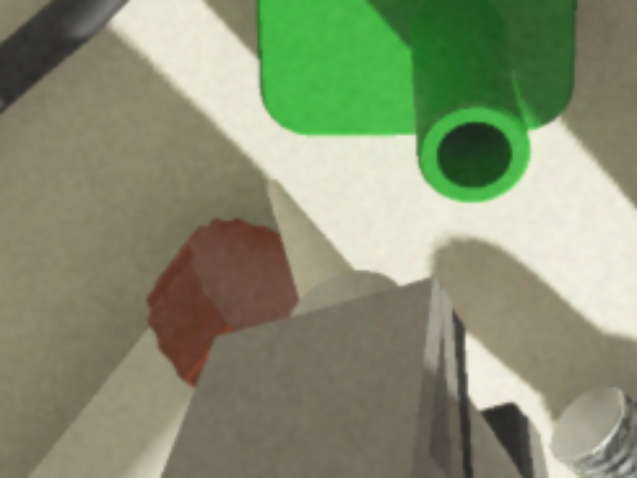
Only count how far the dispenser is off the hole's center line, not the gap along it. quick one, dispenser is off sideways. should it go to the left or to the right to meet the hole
to the right

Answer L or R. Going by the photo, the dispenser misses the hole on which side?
L

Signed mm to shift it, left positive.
-16.9 mm

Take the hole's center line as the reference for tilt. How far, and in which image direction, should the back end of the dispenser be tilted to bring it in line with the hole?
21° to the left

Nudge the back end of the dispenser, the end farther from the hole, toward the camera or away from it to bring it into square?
Toward the camera

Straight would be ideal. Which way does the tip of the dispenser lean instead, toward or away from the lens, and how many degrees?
Toward the lens, 7°
